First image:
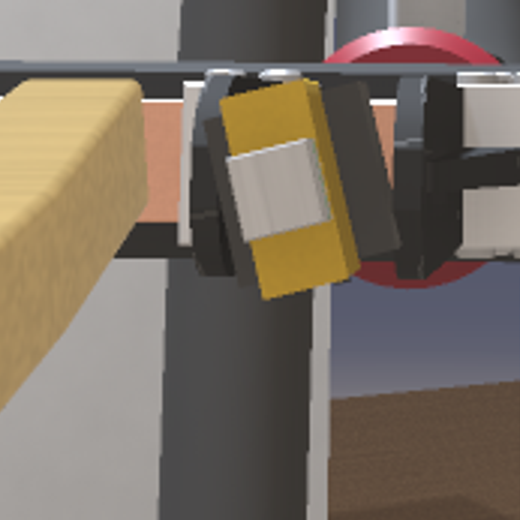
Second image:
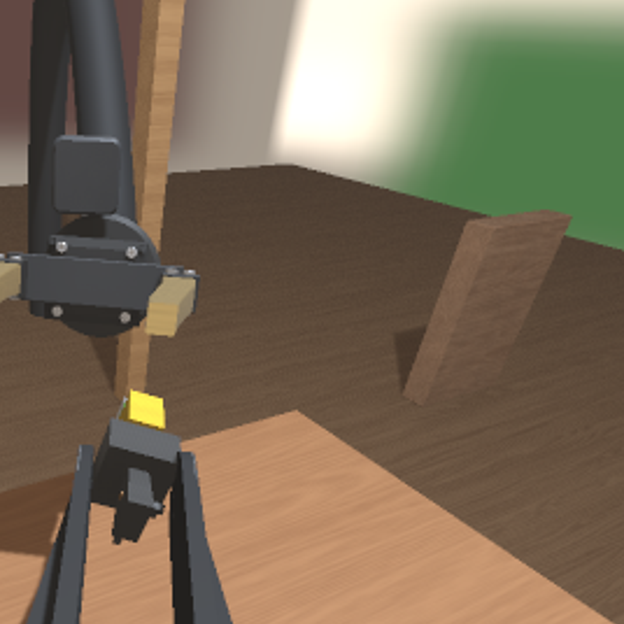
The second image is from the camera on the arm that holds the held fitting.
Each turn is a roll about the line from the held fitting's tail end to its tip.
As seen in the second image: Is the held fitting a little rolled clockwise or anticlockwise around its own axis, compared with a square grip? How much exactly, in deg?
Clockwise, 14°
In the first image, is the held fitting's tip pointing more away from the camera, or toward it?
Toward
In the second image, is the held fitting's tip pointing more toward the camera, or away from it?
Away
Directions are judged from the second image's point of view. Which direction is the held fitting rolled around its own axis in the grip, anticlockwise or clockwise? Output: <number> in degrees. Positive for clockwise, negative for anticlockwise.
14
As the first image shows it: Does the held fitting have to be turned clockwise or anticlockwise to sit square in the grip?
Clockwise
